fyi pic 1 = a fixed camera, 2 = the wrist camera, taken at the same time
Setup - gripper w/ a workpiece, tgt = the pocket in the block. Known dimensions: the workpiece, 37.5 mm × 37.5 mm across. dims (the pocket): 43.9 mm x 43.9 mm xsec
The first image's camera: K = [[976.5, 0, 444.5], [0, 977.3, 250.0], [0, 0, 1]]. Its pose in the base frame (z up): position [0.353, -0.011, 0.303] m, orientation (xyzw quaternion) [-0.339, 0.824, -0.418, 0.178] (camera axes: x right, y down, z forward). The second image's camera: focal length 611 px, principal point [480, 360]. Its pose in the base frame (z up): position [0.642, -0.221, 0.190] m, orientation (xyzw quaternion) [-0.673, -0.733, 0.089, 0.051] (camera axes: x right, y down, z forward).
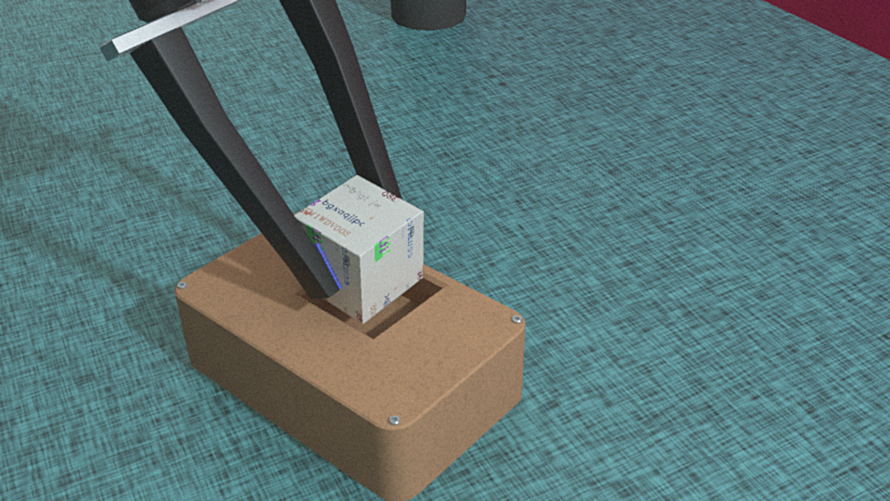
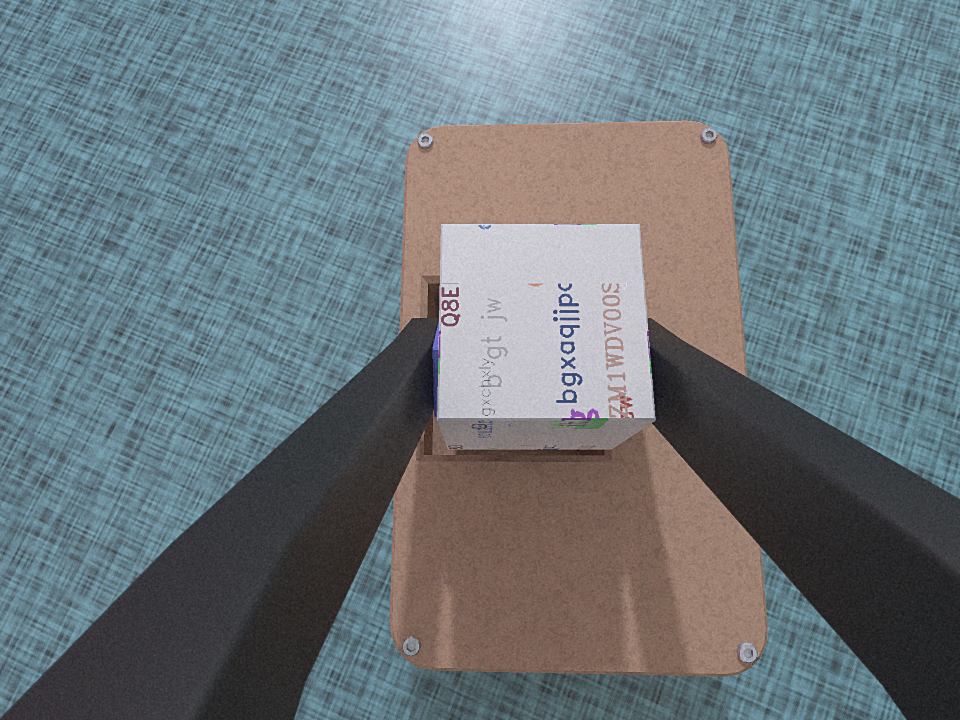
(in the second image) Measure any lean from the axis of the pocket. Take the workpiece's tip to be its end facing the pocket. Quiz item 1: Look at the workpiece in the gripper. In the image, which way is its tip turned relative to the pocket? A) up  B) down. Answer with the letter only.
B
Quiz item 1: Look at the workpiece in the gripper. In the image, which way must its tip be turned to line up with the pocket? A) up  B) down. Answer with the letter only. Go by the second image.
A
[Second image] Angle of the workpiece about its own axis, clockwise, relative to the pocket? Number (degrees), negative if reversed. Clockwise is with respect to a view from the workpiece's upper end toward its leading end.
-1
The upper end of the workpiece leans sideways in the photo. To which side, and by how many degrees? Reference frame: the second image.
Right, 3°
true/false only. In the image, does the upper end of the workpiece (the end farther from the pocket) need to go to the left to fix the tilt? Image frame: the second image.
true
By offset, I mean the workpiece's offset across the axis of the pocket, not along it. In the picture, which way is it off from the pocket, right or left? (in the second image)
right
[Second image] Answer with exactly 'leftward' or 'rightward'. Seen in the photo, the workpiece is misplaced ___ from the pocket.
rightward
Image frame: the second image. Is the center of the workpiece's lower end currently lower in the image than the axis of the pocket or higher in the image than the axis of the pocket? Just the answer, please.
lower
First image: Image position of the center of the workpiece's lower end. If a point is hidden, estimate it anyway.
[361, 280]
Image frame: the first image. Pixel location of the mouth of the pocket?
[371, 289]
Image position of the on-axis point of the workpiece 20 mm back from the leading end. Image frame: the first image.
[359, 245]
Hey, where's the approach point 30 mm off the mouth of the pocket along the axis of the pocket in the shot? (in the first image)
[367, 232]
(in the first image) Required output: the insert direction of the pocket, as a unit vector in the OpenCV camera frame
[0.01, 0.81, 0.59]
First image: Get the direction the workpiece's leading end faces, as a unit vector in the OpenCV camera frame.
[-0.02, 0.76, 0.65]
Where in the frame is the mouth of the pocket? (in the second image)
[513, 365]
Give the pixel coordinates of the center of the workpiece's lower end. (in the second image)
[527, 370]
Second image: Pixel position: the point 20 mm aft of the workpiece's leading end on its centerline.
[535, 345]
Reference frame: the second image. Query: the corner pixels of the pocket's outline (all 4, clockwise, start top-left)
[427, 281], [599, 280], [605, 455], [422, 454]
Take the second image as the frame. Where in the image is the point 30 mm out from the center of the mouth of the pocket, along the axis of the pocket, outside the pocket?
[514, 336]
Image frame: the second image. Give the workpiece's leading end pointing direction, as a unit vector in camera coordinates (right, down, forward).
[0.00, 0.28, 0.96]
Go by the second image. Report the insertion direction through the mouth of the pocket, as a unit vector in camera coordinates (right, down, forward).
[0.05, 0.20, 0.98]
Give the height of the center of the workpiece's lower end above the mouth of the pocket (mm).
5
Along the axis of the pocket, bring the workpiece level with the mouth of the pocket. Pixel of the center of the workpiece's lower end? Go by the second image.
[527, 374]
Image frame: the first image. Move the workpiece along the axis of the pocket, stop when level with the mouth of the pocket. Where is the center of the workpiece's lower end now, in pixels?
[362, 290]
